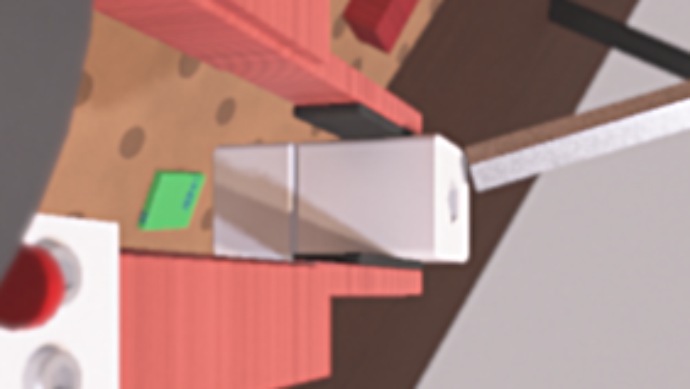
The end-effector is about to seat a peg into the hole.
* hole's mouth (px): (453, 201)
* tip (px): (471, 170)
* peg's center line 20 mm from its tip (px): (565, 142)
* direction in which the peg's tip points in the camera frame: [-0.96, 0.28, 0.03]
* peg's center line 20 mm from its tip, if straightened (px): (569, 167)
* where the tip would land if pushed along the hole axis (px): (463, 171)
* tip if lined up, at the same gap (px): (461, 201)
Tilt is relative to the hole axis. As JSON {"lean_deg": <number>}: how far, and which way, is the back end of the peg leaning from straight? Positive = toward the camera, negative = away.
{"lean_deg": -13.3}
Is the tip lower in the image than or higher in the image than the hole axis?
higher
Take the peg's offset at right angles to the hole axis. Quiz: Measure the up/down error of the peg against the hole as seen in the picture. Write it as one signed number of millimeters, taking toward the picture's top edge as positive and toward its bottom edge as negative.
+6.0 mm
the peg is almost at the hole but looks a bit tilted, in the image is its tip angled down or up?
its tip is angled down.
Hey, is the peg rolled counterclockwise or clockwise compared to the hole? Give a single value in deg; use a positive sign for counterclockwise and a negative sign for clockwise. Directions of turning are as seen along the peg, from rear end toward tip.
-1.1
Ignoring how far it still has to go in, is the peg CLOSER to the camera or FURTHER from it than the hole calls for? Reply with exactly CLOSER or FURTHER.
FURTHER
